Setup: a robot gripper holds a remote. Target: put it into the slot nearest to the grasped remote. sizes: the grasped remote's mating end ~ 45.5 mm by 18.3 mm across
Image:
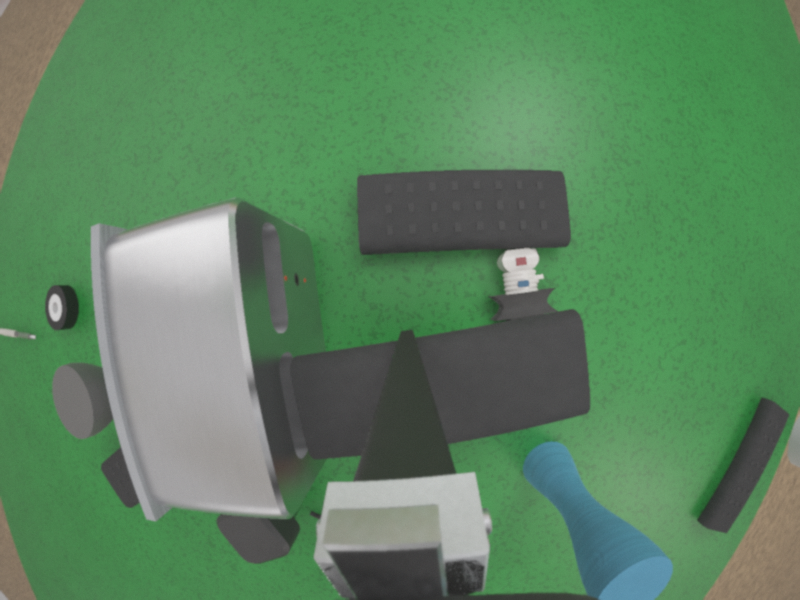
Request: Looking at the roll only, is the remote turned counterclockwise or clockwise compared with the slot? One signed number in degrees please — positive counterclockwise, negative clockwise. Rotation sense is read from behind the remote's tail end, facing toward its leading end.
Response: -1
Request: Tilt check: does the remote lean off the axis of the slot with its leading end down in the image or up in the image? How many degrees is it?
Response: down, 2 degrees
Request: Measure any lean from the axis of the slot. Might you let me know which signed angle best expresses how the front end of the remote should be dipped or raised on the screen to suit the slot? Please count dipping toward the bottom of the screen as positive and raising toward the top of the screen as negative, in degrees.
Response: -2°
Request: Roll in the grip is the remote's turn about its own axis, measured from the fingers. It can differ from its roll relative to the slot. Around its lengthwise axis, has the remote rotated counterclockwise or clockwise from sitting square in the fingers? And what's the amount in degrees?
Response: clockwise, 23 degrees
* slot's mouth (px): (294, 406)
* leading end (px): (305, 408)
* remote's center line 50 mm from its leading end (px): (422, 393)
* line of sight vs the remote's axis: 69 degrees
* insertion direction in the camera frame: [-0.99, 0.13, 0.05]
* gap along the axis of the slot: 4.4 mm
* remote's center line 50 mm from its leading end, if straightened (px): (423, 397)
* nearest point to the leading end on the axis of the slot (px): (304, 405)
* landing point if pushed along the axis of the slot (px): (296, 408)
